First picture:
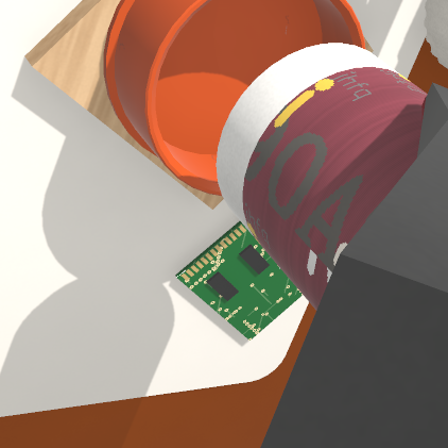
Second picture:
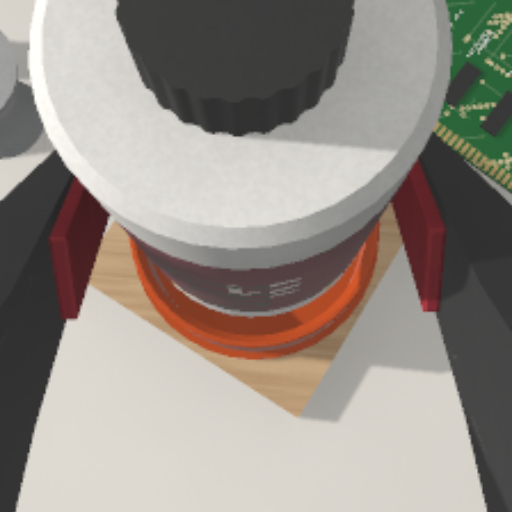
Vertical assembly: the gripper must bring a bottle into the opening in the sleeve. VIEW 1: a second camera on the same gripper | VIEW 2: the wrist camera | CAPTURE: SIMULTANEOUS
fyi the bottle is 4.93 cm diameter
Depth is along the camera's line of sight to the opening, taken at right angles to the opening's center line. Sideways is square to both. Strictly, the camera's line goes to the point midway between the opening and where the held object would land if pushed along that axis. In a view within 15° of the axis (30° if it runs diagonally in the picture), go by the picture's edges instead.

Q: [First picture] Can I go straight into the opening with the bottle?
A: Yes. It's lined up and straight, so guide it straight in.
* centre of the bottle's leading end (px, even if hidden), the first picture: (309, 139)
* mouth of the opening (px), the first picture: (265, 92)
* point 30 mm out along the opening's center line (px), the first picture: (328, 150)
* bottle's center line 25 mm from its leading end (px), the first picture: (369, 195)
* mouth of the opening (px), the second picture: (253, 220)
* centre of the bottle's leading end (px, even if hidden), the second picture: (254, 205)
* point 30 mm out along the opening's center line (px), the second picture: (251, 194)
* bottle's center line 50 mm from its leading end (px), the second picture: (248, 143)
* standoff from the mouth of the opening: 24.1 mm
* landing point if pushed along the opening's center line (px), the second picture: (256, 225)
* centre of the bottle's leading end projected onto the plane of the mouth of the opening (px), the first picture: (261, 94)
